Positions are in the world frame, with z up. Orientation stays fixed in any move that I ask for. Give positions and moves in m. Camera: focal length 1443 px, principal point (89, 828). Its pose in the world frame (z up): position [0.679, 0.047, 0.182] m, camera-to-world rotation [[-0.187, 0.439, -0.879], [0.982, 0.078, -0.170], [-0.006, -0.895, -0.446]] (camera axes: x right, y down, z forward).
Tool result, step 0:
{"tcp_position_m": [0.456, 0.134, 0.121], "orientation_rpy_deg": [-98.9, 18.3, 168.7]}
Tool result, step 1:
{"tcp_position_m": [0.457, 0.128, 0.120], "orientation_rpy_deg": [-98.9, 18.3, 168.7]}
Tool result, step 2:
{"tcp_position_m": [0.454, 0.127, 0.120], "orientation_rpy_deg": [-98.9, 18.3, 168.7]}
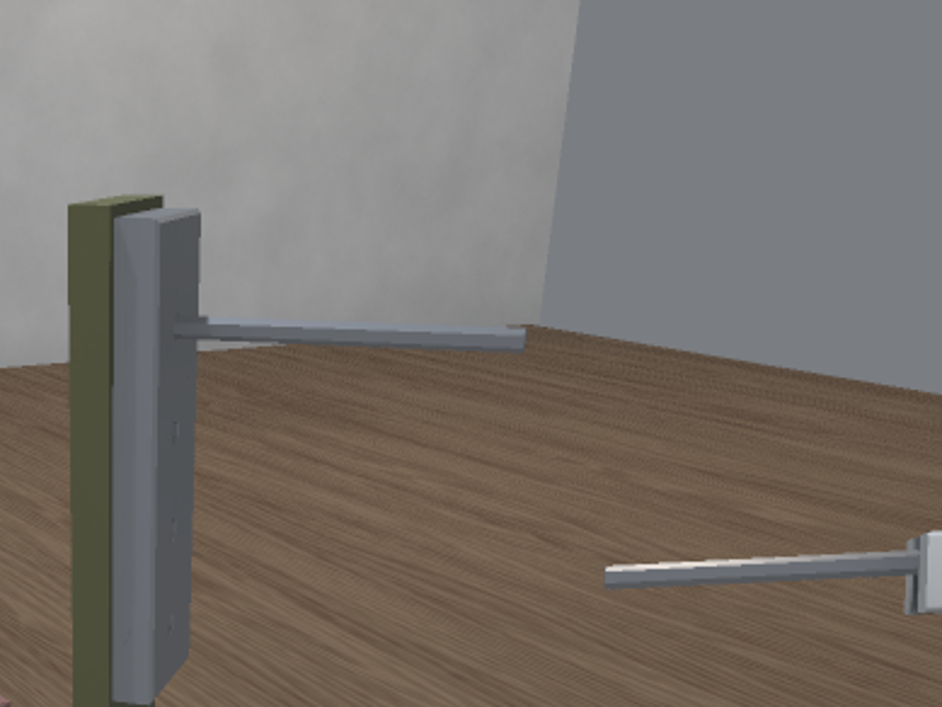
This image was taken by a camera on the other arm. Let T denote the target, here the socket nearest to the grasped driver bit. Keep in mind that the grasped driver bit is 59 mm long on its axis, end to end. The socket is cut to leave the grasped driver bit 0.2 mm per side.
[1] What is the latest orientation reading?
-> [-98.9, 18.3, 168.7]

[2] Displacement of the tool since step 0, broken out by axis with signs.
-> [-0.002, -0.007, -0.001]
